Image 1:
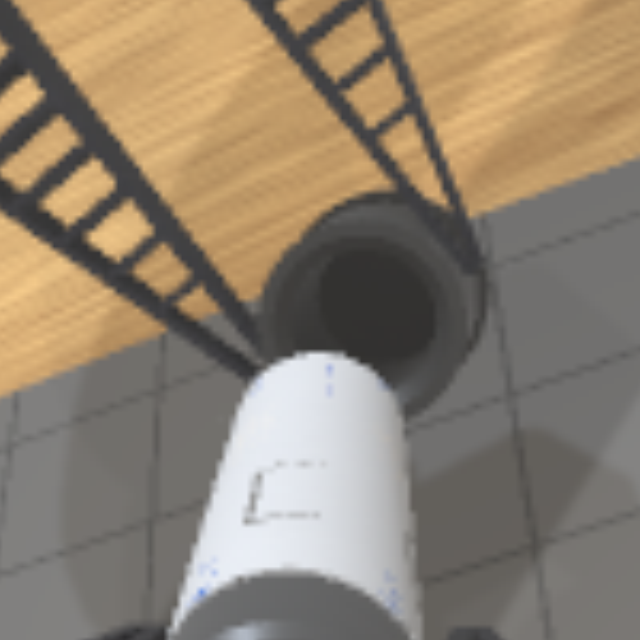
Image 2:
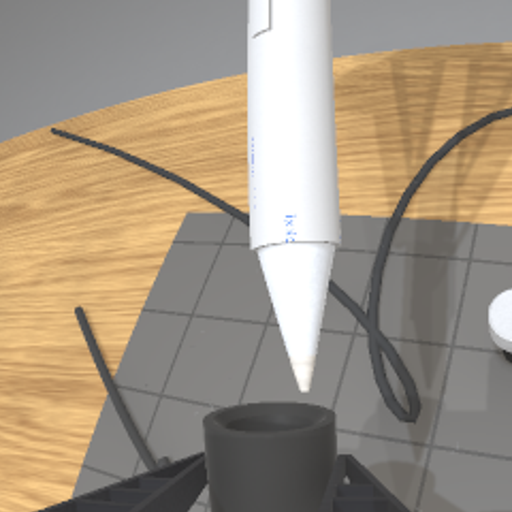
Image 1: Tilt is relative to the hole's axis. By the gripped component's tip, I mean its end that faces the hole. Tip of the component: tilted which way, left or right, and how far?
6° to the left
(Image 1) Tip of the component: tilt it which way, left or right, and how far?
6° to the right
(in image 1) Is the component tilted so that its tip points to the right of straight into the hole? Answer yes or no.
no
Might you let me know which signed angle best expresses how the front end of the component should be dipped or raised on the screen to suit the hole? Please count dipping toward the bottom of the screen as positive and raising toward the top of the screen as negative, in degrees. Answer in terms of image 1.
+2°
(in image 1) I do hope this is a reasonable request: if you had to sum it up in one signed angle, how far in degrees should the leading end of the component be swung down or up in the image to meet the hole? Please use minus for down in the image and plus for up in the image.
-2°
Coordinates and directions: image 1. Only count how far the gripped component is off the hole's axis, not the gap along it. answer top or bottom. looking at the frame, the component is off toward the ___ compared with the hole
bottom
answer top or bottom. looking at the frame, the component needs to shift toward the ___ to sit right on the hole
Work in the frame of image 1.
top
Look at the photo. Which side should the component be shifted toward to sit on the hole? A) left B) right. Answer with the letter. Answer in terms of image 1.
B
